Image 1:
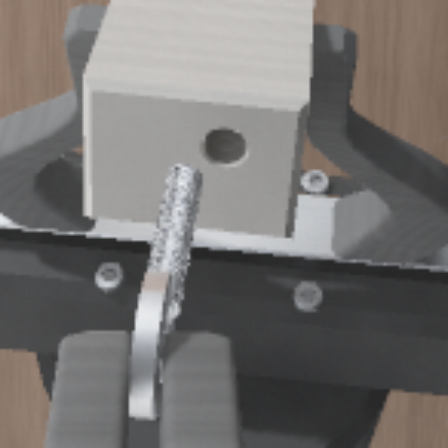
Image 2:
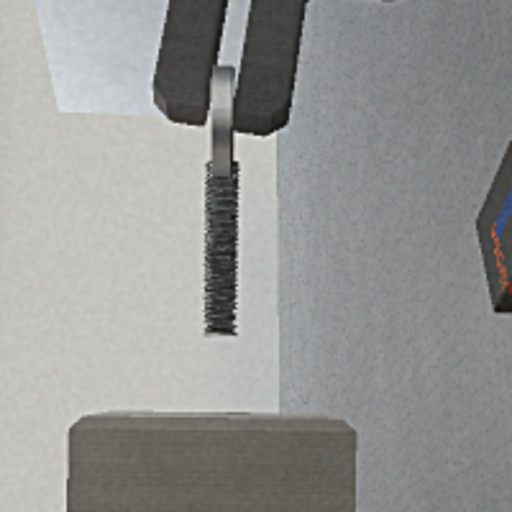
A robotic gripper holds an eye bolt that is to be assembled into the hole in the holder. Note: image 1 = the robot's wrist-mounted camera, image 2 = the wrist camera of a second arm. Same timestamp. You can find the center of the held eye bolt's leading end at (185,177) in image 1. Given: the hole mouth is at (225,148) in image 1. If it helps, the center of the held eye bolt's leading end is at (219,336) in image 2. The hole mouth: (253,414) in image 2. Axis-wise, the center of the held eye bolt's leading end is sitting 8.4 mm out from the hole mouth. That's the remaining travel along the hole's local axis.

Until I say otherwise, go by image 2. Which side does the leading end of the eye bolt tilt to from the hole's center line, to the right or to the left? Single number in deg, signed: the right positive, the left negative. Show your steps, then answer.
Leading end at (219,336)
20 mm back along its center line: (222,155)
If it were straight, that would be at (222,155)
The difference has a component of 0.0 px to the right
At about 9.05 px/mm, that's 0.0 / 9.05 = 0.0 mm
Its back end leans asin(0.0 / 20) = 0° that way
Answer: 0
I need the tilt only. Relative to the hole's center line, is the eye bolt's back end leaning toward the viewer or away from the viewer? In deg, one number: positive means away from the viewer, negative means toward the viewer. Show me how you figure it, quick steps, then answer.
If it were straight, the eye bolt would be seen about 93° from end-on
It's seen about 93° from end-on
Its back end leans 93 - 93 = 0°
Answer: 0
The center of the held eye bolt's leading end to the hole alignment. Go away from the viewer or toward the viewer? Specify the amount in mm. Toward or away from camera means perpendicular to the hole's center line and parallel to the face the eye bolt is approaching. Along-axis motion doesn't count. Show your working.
Image 2: leading end at (219,336), hole at (253,414)
Image 1: leading end at (185,177), hole at (225,148)
Let g be the gap along the axis, d the offset away from image 2's camera, and s the offset to the right in image 2
s ≈ -3.7 mm
In image 2 it looks 8.5 mm out along the axis: 1.0 g + 0.03 d = 8.5
In image 1 it looks 3.7 mm out along the axis: 0.62 g - 0.79 d - 0.05 s = 3.7
Solving: g = 8.4 mm, d = 2.2 mm
Answer: 2.2 mm toward
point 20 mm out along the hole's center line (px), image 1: (206,270)
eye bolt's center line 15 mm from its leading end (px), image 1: (166,276)
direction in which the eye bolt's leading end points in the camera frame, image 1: [0.09, -0.52, 0.85]
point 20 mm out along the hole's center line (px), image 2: (255,228)
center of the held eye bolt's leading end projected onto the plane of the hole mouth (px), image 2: (218,413)
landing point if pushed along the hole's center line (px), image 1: (194,130)
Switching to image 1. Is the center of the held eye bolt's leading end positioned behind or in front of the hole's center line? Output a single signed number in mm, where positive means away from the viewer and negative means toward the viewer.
-1.7
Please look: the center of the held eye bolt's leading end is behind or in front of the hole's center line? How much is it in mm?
1.7 mm in front
